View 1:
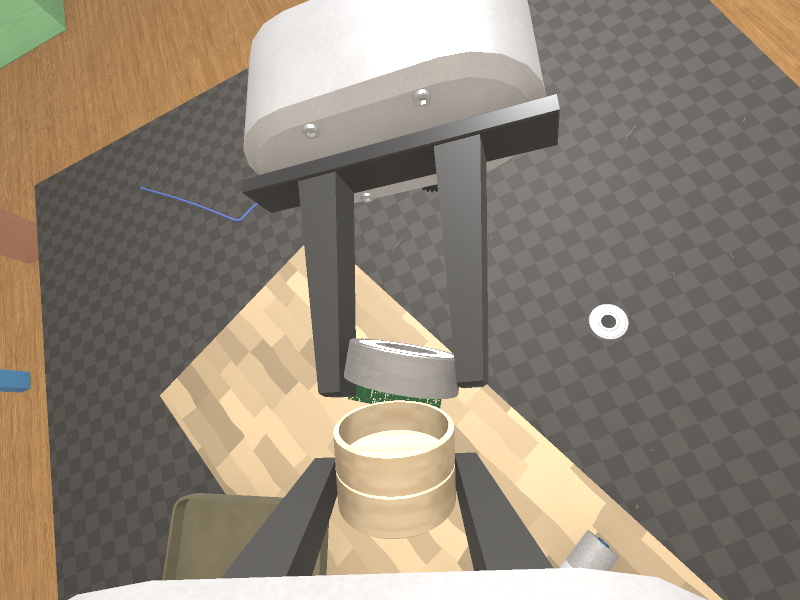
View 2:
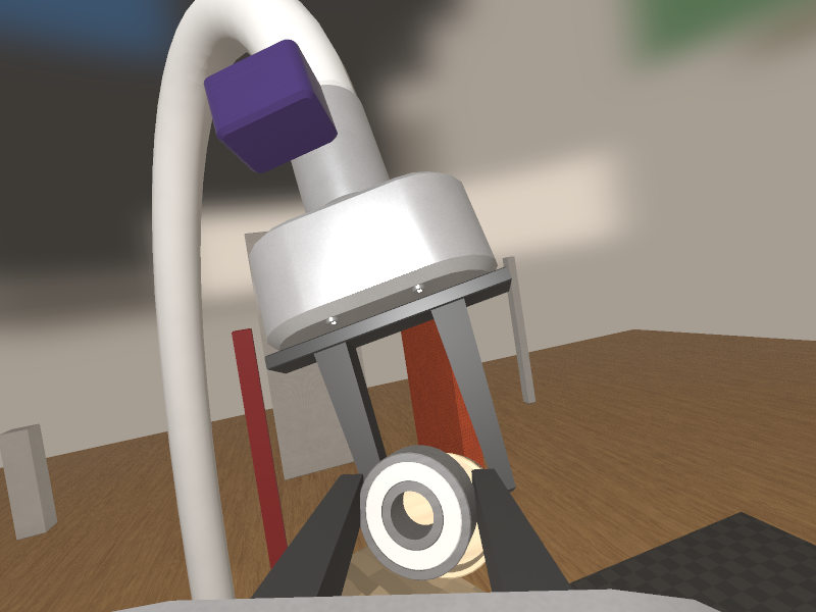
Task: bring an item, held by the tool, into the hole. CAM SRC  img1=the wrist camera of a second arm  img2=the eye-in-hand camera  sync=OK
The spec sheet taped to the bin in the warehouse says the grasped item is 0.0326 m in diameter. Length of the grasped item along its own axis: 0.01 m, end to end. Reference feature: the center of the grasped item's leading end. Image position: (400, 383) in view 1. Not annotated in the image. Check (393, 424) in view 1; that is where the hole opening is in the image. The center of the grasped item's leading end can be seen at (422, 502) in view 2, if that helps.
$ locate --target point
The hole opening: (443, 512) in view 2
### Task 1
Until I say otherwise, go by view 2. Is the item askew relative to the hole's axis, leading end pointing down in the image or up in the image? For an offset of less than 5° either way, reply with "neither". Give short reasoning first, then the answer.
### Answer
Leading end at (422, 502)
10 mm back along its center line: (411, 515)
If it were straight, that would be at (416, 505)
The difference has a component of 9.6 px down in the image
At about 4.11 px/mm, that's 9.6 / 4.11 = 2.3 mm
Its rear end leans asin(2.3 / 10) = 13° that way, so its leading end points up in the image
Answer: Up
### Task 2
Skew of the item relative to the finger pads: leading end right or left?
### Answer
Right
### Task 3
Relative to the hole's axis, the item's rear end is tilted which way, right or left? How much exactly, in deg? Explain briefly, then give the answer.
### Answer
Leading end at (422, 502)
10 mm back along its center line: (411, 515)
If it were straight, that would be at (416, 505)
The difference has a component of 4.9 px left
At about 3.61 px/mm, that's 4.9 / 3.61 = 1.4 mm
Its rear end leans asin(1.4 / 10) = 8° that way, so its leading end points right
Answer: Left, 8°
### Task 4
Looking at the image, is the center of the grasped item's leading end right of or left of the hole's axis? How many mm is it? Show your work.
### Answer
Leading end at (422, 502), hole at (443, 512)
Gap along the axis ≈ 14.7 mm
Pushed straight in, it lands at (430, 498)
Its miss has a component of 13.0 px left
Scale that way ≈ 3.05 px/mm
Offset = 13.0 / 3.05 = 4.3 mm
Answer: Left, 4.3 mm
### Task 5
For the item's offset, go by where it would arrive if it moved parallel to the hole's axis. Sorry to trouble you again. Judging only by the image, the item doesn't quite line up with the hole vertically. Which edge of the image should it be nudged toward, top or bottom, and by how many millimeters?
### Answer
Bottom, 4.0 mm
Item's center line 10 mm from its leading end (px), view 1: (406, 348)
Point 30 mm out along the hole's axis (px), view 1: (389, 327)
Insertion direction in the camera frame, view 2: [0.20, 0.36, 0.91]
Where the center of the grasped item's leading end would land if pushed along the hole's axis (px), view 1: (403, 432)
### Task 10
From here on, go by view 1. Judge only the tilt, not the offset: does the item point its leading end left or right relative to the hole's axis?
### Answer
Left
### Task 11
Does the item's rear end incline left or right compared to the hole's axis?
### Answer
Right
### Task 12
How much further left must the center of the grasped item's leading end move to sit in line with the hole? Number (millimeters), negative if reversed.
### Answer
2.7
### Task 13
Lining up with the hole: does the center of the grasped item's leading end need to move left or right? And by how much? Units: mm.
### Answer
Left, 2.7 mm
